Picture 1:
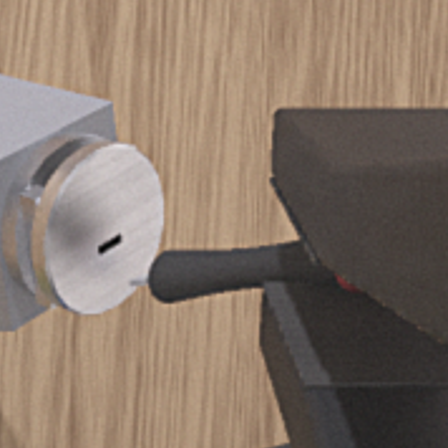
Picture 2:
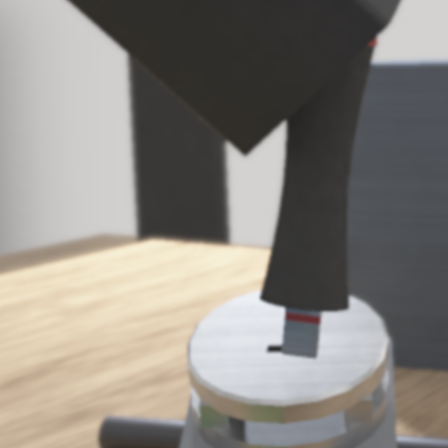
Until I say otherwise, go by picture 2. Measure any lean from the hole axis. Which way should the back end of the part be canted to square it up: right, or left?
It should be canted left.
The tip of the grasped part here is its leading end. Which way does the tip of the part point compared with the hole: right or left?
Left
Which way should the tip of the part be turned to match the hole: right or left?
Right
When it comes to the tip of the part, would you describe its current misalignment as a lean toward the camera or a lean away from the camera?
Toward
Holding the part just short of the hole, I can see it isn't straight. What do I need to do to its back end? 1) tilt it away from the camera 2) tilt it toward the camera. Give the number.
2
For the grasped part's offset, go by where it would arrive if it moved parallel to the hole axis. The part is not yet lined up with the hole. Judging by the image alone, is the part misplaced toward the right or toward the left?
Toward the right
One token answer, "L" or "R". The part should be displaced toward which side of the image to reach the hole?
L
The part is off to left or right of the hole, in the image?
Right
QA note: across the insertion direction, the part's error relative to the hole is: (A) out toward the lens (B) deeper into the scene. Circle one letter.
A
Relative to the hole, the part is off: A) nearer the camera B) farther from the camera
A
